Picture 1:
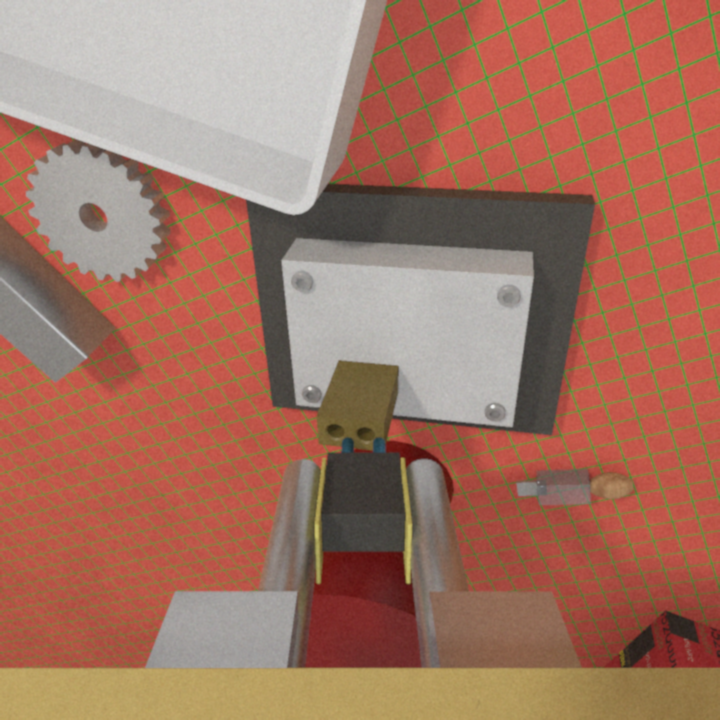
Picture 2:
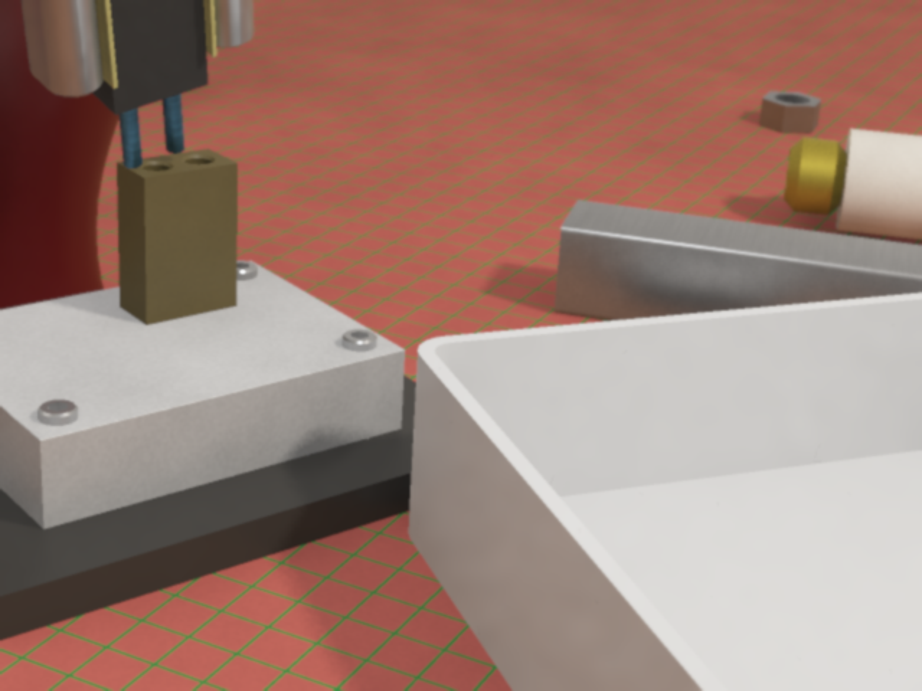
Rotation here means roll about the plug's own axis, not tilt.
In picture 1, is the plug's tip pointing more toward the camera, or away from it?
Away
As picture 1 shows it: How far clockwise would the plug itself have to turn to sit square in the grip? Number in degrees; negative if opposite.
0
